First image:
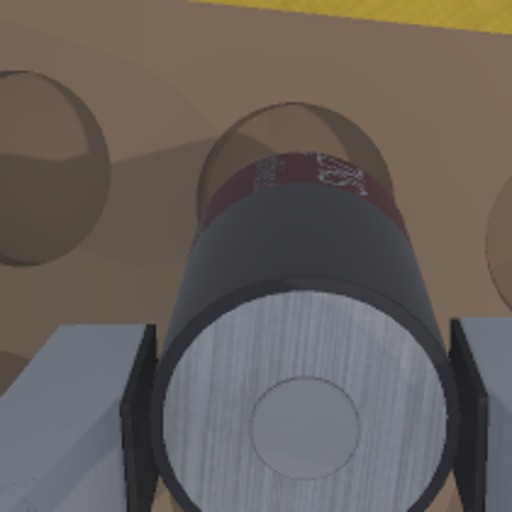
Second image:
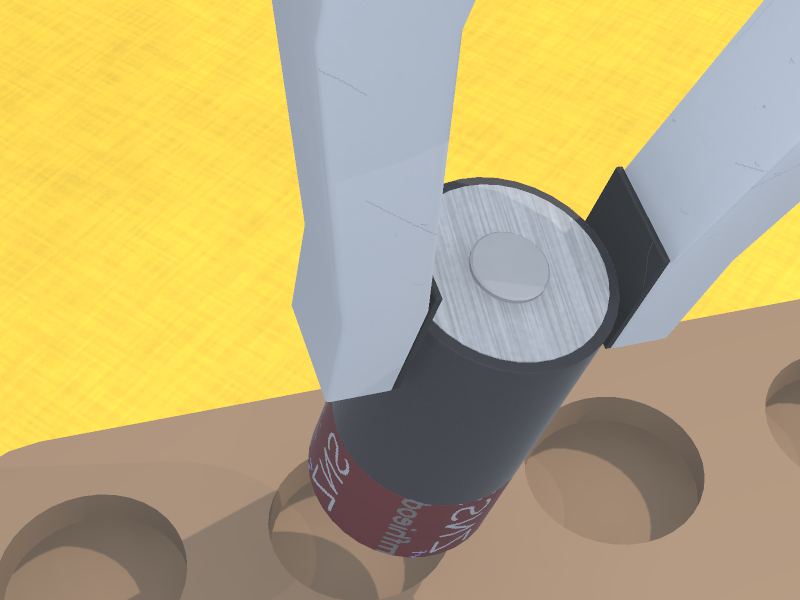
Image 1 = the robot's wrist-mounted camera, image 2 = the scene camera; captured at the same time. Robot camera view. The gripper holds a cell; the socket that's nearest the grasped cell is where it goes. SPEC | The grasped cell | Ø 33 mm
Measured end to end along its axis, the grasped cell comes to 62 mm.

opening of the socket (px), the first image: (294, 205)
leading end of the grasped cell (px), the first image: (301, 258)
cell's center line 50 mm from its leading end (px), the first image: (304, 385)
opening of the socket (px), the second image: (360, 519)
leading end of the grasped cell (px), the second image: (401, 469)
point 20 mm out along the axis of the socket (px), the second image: (359, 456)
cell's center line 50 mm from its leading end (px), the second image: (485, 312)
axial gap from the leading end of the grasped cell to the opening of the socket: 23 mm
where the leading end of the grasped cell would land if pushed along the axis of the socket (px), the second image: (400, 540)
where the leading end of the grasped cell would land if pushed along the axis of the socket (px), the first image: (324, 246)
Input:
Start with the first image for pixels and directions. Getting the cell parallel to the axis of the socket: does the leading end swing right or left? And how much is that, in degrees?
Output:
right, 10°
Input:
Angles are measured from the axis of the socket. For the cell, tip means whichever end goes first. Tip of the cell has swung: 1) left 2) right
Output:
1
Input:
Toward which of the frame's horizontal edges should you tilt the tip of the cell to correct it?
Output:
Toward the bottom edge
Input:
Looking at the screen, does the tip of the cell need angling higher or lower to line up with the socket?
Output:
Lower
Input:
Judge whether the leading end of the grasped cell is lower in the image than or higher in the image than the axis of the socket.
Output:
lower
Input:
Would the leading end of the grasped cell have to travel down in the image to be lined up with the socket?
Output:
no
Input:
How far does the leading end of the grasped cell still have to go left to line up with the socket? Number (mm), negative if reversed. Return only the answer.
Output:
+5
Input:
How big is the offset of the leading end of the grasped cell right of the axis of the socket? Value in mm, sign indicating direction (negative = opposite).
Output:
+5
